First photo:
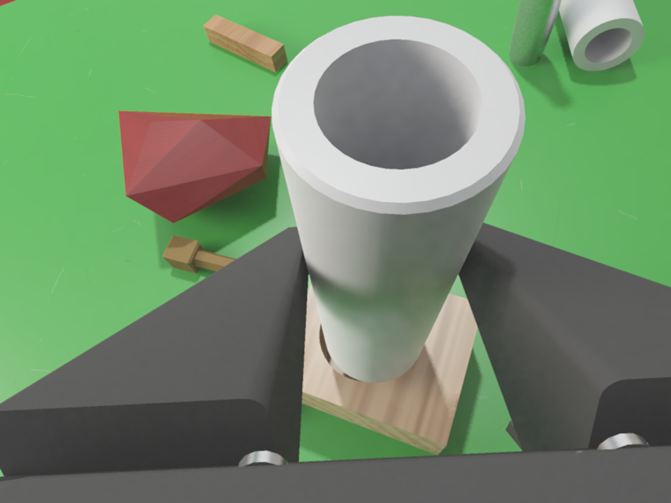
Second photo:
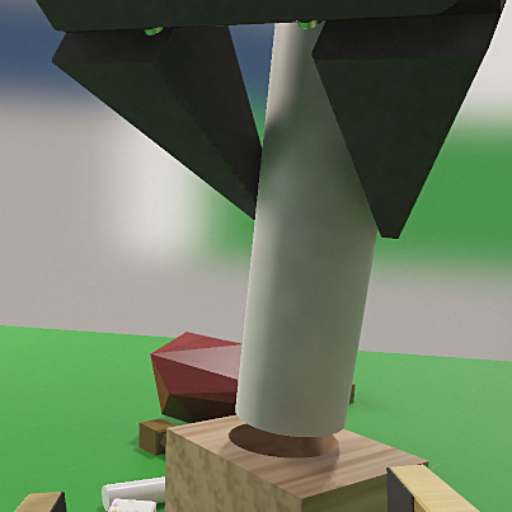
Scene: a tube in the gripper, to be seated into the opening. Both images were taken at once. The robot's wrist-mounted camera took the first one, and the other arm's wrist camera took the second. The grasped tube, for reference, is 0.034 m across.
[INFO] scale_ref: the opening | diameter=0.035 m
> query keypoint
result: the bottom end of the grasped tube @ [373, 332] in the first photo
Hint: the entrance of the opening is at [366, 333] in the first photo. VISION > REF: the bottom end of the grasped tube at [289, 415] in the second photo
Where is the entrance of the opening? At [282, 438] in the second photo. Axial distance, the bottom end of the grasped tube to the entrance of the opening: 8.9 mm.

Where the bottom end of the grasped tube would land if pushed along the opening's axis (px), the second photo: [287, 442]
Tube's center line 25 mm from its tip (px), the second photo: [300, 337]
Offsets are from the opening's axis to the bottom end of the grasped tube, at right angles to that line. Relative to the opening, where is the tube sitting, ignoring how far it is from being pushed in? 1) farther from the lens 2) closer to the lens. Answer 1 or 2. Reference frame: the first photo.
2
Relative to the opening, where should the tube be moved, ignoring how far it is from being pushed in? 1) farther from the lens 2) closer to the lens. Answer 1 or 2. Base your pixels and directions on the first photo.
1
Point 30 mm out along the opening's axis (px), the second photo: [289, 346]
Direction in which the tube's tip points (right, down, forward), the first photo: [0.04, 0.42, 0.90]
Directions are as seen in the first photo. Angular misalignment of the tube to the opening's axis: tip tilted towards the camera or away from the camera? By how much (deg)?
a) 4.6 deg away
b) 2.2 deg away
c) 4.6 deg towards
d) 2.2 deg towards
b
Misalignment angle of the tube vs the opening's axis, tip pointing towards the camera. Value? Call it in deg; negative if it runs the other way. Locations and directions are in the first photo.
-2.2
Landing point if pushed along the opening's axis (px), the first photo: [375, 340]
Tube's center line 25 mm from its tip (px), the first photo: [376, 310]
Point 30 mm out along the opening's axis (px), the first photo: [360, 304]
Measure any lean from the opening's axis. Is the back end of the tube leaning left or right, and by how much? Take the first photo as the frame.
Right, 3.8°
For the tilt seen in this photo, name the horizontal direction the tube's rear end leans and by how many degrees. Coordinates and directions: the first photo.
Right, 3.8°
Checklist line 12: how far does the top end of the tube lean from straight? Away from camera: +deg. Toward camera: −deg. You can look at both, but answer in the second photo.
-3.2°
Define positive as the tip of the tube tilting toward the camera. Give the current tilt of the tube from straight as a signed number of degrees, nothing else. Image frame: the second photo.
-3.2
